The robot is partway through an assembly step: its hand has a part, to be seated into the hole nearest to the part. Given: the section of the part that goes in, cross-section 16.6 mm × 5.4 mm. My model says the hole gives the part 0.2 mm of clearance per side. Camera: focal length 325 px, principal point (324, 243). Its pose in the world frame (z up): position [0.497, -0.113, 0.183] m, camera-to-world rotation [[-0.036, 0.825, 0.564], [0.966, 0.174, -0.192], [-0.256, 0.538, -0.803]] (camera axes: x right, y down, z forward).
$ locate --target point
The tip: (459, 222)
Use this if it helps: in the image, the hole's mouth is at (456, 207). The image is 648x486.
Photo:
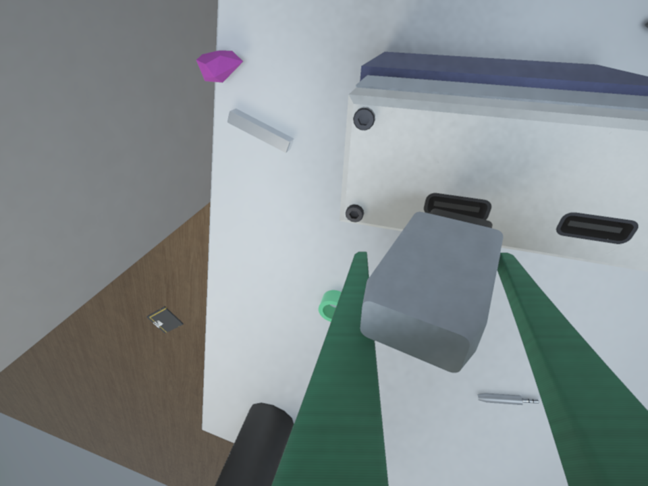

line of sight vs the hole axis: 27 degrees
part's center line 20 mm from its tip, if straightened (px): (466, 264)
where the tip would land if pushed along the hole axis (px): (457, 207)
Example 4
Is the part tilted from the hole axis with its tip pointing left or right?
right
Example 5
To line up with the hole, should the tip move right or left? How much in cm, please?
0.0 cm
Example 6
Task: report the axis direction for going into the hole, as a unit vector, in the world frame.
[0.00, 0.00, -1.00]
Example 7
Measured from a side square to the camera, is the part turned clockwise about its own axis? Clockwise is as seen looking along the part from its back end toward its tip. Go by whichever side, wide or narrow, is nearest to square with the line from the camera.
no
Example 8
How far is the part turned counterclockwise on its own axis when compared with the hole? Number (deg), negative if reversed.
2
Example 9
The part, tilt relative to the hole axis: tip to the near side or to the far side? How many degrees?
6 degrees to the far side
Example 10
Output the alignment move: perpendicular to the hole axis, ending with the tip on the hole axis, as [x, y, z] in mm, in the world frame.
[0.0, -0.2, 0.0]
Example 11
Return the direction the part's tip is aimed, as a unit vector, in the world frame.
[0.01, 0.25, -0.97]
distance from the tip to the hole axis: 0.0 cm
